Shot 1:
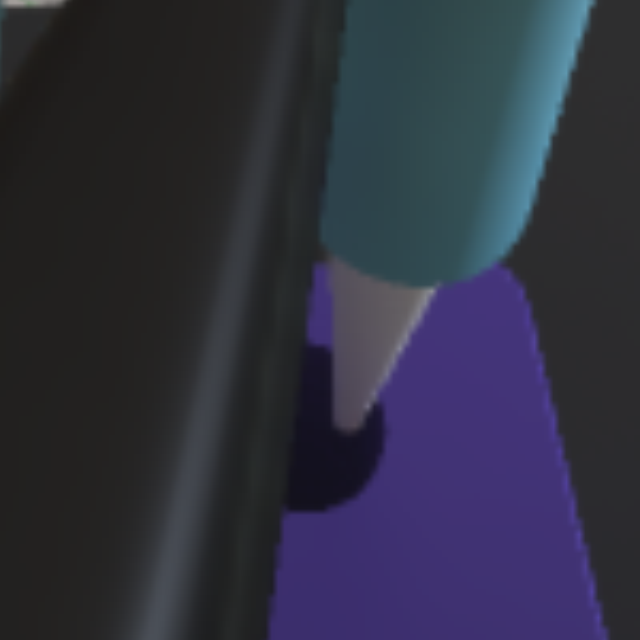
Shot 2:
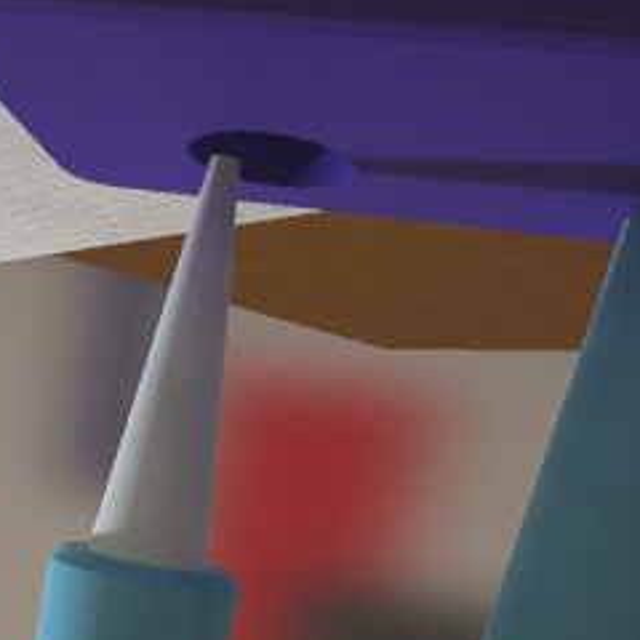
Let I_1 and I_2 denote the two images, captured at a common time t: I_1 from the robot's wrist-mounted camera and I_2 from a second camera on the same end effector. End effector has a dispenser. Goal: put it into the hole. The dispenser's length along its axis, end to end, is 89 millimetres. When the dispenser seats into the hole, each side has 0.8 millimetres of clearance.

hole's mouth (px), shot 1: [303, 424]
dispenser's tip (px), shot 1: [347, 417]
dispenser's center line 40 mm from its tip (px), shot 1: [442, 31]
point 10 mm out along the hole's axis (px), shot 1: [323, 338]
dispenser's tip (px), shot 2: [225, 160]
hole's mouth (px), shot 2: [270, 161]
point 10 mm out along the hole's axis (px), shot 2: [235, 328]
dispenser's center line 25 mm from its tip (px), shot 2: [151, 539]
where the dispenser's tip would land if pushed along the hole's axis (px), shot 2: [226, 157]
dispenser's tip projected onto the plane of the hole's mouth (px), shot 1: [347, 419]
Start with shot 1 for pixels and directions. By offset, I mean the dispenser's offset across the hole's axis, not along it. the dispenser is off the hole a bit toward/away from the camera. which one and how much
away, 1.2 mm
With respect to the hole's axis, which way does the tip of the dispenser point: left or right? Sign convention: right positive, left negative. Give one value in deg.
0
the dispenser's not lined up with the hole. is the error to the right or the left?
to the right
